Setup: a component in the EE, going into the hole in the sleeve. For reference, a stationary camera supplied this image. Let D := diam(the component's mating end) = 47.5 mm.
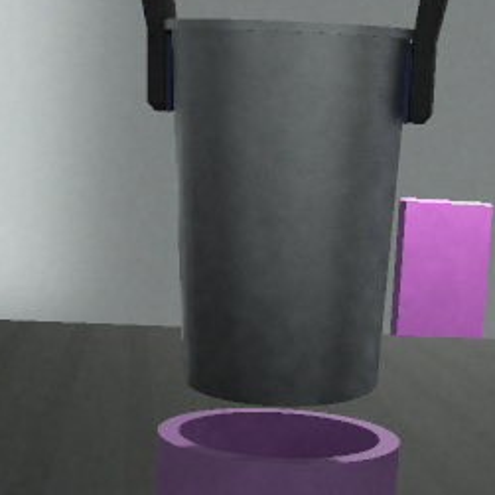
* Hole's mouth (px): (279, 433)
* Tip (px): (280, 377)
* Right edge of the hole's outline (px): (379, 438)
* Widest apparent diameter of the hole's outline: 201 px
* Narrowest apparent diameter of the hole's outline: 45 px
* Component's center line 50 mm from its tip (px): (287, 173)
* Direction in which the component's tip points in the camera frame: [-0.04, 0.97, 0.24]
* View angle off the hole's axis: 77.1°
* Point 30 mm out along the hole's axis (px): (286, 314)
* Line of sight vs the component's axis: 74.1°
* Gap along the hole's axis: 14.6 mm
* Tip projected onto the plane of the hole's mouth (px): (277, 435)
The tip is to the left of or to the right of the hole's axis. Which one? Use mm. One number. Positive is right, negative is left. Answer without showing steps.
-0.5
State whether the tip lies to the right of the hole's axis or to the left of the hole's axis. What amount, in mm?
Left, 0.5 mm
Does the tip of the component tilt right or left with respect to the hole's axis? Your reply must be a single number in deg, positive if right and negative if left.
1.3
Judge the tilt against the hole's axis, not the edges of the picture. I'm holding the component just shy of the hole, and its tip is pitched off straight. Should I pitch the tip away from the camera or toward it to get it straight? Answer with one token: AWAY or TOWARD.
TOWARD
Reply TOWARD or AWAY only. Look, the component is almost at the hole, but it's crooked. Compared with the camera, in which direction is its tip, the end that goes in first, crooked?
AWAY
